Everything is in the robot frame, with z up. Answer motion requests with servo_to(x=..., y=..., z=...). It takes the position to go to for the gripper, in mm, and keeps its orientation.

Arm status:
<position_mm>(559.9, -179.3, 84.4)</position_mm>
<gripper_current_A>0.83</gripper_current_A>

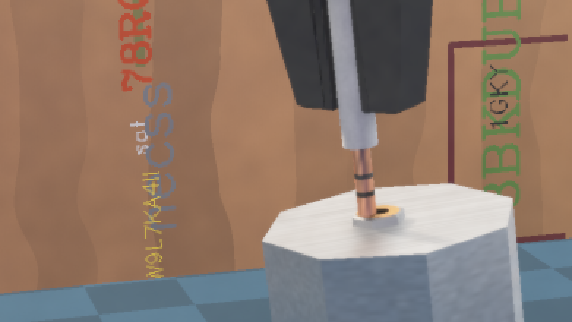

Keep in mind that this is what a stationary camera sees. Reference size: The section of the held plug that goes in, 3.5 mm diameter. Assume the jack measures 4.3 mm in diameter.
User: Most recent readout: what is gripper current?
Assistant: 0.83 A
